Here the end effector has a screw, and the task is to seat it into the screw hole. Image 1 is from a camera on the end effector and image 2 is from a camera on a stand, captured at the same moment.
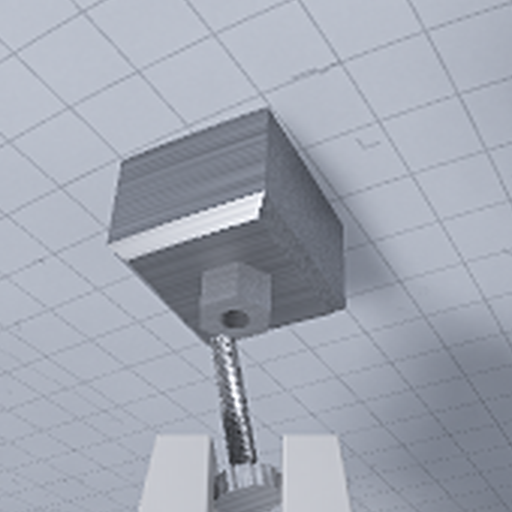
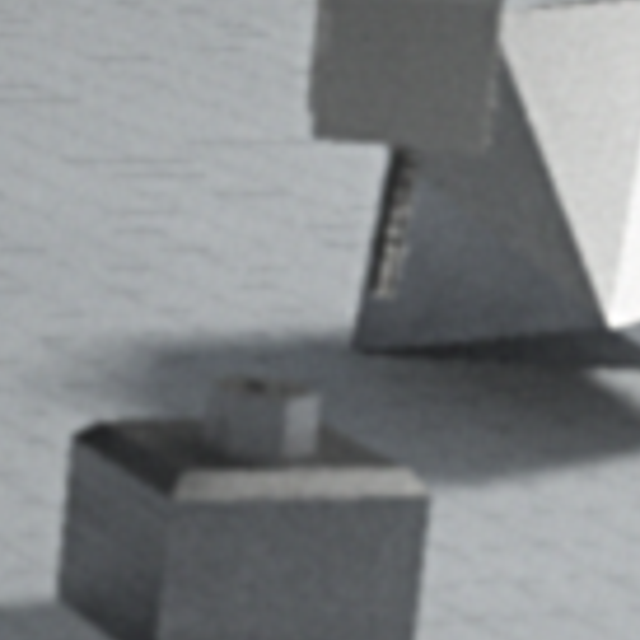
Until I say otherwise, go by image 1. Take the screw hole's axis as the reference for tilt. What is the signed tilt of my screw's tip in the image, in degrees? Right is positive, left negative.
-9.9°
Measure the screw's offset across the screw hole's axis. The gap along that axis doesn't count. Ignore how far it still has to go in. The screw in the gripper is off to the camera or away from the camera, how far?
To the camera, 9.4 mm.
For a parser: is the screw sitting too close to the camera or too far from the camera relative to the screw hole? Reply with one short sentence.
It is too close to the camera.
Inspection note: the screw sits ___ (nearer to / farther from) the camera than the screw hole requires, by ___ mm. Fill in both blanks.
Nearer to, 9.4 mm
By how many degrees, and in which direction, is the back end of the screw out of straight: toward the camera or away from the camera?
4.7°, toward the camera
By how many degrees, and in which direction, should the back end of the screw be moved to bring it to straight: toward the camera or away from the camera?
4.7°, away from the camera
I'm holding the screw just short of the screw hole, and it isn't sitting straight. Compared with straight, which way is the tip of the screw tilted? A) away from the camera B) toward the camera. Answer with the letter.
A
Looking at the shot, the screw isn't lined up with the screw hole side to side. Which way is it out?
Left
